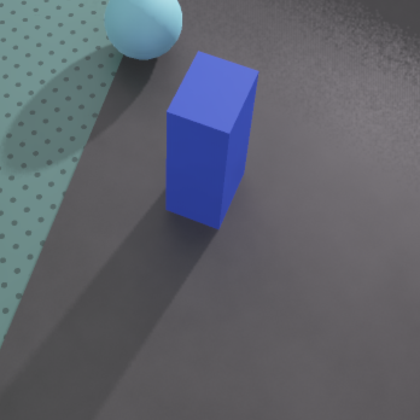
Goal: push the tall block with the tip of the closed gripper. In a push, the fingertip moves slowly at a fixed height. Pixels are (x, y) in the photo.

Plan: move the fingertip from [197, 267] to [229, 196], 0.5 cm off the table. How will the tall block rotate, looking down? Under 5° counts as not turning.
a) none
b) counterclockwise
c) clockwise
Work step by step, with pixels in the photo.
In the photo, it goes mostly up.
The center of mass is at [209, 145]. Projected to the push's height, it's at [205, 185].
The push's line passes right of the center of mass.
Pushing up, right of the center of mass, turns it counterclockwise.
Answer: b
